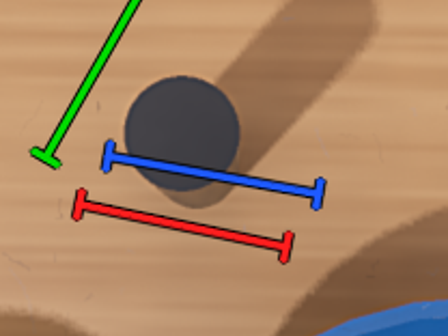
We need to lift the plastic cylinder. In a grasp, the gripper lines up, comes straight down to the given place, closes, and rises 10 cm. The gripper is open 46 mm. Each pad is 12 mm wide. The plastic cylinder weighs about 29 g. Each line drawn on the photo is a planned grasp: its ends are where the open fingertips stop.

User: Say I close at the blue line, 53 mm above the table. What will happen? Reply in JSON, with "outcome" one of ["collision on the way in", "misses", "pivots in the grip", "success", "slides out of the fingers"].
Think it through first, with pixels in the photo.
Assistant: Open fingertips: (108, 156) and (318, 193)
Way in: clear.
The fingers overlap it by 32 mm from their tips.
Width at the pads: 24 mm
Once gripped, the pads press on it head-on.
Weight: about 29 g
Center of mass: (190, 152), 5 mm horizontally from the middle of where it's gripped
The pads can hold that.
Answer: {"outcome": "success"}
